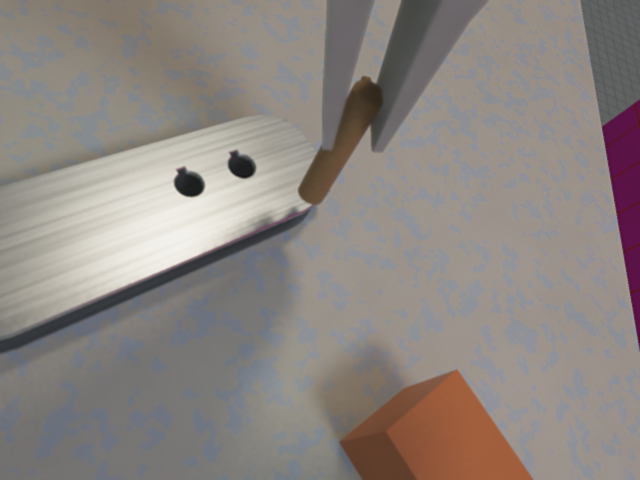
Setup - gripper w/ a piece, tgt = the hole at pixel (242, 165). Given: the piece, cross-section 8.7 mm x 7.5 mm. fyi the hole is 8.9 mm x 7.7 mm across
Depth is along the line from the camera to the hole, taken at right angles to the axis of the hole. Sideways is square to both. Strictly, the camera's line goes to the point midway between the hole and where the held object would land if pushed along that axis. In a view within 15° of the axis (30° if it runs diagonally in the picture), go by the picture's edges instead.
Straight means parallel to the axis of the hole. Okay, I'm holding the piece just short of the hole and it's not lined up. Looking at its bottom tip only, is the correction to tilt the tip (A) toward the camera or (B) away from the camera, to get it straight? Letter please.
B
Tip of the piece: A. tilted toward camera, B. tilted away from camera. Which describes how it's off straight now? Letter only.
A
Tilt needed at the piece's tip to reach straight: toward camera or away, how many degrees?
Away, 5°
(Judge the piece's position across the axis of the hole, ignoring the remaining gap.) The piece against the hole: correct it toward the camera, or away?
away
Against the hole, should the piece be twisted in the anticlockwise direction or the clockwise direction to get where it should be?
anticlockwise
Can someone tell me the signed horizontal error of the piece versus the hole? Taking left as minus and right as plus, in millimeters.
+20.3 mm
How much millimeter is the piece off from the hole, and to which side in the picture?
20.3 mm to the right
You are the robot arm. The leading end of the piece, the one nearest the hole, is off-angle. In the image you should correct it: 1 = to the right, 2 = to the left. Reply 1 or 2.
2
